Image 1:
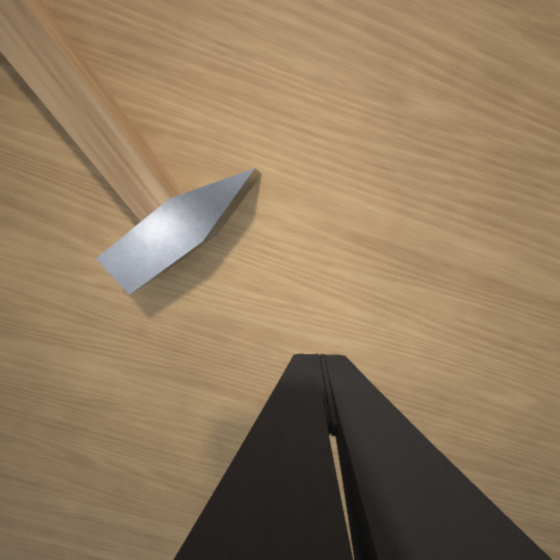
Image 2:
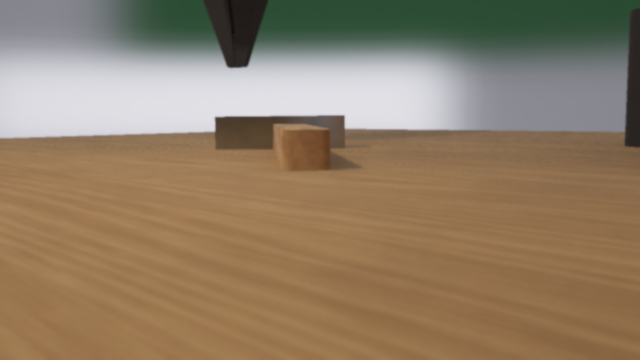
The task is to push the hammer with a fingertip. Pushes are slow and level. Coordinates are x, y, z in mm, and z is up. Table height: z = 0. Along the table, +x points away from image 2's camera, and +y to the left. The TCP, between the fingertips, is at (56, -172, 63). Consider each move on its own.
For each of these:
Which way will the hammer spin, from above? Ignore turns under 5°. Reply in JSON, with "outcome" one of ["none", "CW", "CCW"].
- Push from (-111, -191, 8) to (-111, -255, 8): {"outcome": "CCW"}
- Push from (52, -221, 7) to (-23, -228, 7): {"outcome": "CW"}
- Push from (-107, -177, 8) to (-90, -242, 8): {"outcome": "CCW"}
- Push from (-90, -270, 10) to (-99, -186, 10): {"outcome": "CW"}
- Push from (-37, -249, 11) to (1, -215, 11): {"outcome": "CCW"}
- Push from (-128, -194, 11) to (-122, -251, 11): {"outcome": "CCW"}
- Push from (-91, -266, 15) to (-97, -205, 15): {"outcome": "CW"}
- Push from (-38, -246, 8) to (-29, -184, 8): {"outcome": "CW"}
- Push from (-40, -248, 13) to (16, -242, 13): {"outcome": "CCW"}
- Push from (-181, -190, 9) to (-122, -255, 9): {"outcome": "CCW"}
